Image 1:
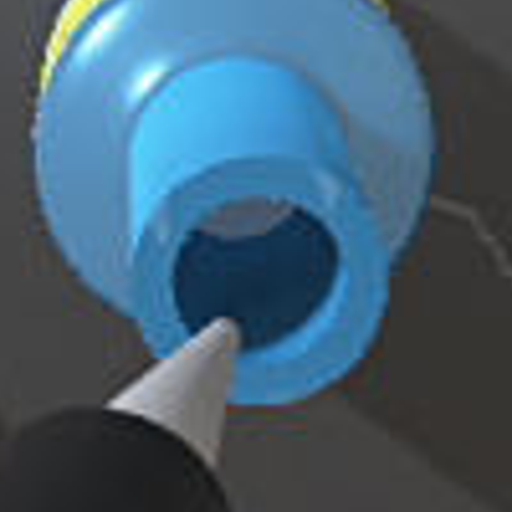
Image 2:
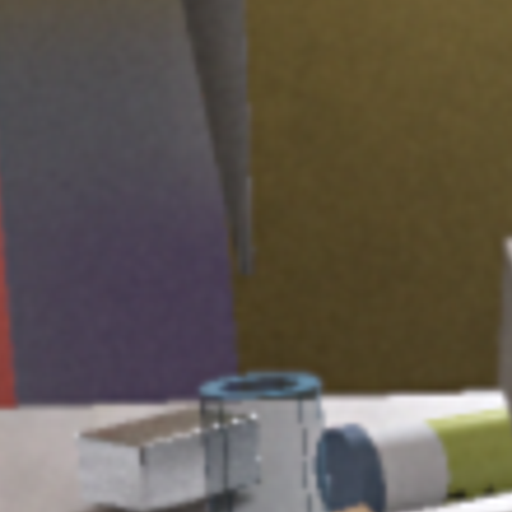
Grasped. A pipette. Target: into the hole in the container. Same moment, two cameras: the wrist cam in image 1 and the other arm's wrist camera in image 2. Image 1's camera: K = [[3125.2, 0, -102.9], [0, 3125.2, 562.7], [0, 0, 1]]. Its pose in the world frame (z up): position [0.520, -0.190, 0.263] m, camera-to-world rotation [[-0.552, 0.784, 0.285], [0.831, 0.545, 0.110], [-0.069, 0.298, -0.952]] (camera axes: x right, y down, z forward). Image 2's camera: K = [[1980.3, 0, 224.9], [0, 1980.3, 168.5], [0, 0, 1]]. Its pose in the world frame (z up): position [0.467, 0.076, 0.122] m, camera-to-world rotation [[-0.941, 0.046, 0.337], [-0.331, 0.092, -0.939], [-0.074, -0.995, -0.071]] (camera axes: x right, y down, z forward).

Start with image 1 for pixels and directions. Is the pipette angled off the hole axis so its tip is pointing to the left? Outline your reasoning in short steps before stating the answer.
Tip at (223, 334)
30 mm back along its center line: (135, 479)
If it were straight, that would be at (243, 479)
The difference has a component of 107.3 px to the left
At about 21.18 px/mm, that's 107.3 / 21.18 = 5.1 mm
Its back end leans asin(5.1 / 30) = 10° that way, so its tip points to the right
Final answer: no

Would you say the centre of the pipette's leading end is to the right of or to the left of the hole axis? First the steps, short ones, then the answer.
Tip at (223, 334), hole at (258, 282)
Gap along the axis ≈ 14.0 mm
Pushed straight in, it lands at (216, 281)
Its miss has a component of 41.4 px to the left
Scale that way ≈ 16.57 px/mm
Offset = 41.4 / 16.57 = 2.5 mm
Final answer: left
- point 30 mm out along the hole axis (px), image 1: (282, 405)
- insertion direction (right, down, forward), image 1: [0.07, -0.30, 0.95]
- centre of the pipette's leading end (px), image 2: (246, 274)
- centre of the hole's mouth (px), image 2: (259, 385)
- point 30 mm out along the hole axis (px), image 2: (242, 151)
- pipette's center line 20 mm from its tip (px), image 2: (227, 121)
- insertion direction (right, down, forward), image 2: [0.07, 0.99, 0.07]
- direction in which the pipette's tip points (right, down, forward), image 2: [0.12, 0.99, -0.09]
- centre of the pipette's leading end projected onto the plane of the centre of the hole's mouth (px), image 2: (254, 382)

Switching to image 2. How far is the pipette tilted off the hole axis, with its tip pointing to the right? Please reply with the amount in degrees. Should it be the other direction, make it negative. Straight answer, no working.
3

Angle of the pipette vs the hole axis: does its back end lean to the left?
yes

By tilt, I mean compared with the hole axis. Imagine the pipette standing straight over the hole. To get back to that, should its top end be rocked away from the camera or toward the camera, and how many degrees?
Toward the camera, 9 degrees.

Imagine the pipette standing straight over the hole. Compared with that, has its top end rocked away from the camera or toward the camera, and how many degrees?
Away from the camera, 9 degrees.
